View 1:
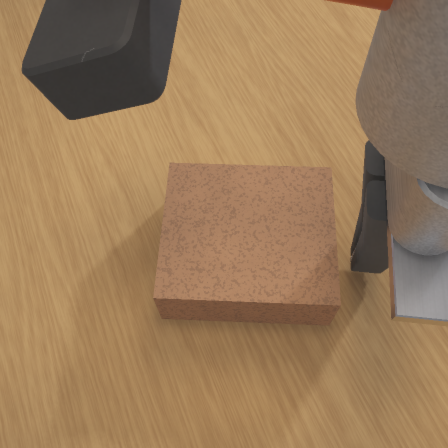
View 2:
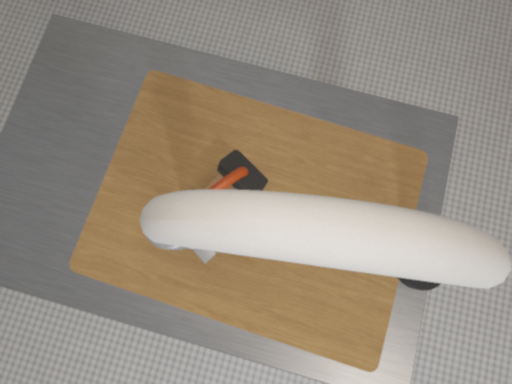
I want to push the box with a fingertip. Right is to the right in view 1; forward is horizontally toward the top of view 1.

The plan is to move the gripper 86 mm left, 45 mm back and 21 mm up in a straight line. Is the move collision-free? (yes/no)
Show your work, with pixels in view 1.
Path of the gripper's tip: (365, 261) to (212, 328)
Height above the table: 6 mm to 27 mm
After 13 mm, a finger hits the box at (337, 264).
Answer: no
